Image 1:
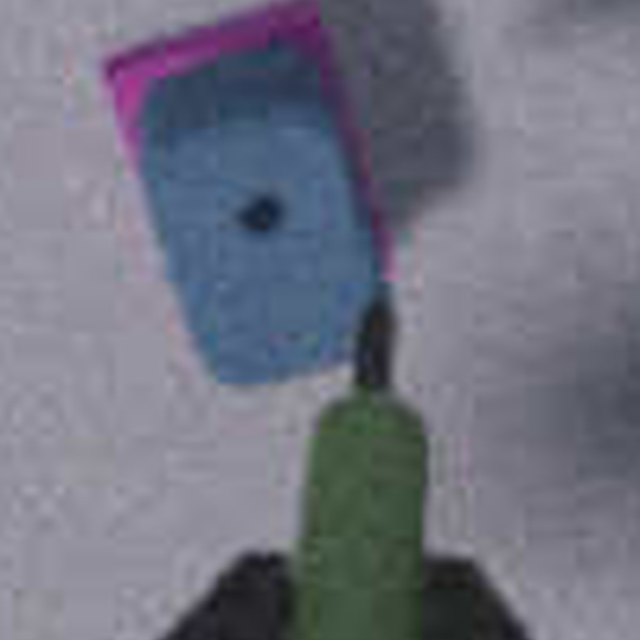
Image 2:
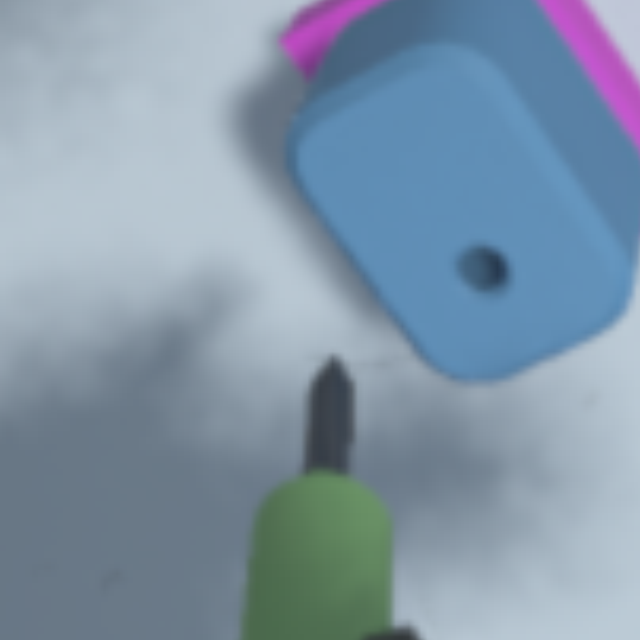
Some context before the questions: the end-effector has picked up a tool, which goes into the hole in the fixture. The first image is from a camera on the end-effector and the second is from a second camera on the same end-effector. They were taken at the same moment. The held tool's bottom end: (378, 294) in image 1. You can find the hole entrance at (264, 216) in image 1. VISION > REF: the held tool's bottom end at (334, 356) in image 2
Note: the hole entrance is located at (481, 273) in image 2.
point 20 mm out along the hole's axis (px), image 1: (290, 325)
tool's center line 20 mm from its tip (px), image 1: (370, 422)
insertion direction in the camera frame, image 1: [-0.14, -0.37, 0.92]
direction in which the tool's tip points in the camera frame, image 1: [0.04, -0.38, 0.93]
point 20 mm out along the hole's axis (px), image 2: (436, 423)
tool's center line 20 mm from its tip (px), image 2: (324, 511)
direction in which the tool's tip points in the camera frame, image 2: [0.04, -0.38, 0.93]
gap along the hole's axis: 12 mm
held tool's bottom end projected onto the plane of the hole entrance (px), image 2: (366, 272)
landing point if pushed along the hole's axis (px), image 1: (358, 231)
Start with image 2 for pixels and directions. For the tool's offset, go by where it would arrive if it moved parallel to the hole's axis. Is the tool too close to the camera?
No.
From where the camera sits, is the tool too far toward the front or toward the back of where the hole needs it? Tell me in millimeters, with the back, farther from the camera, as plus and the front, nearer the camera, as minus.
+3 mm
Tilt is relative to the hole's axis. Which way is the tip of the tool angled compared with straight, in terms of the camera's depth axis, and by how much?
Away from the camera, 6°
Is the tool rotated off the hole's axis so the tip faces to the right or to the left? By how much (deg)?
8° left
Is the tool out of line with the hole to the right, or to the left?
left
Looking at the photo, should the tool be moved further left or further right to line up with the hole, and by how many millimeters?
Further right, 8 mm
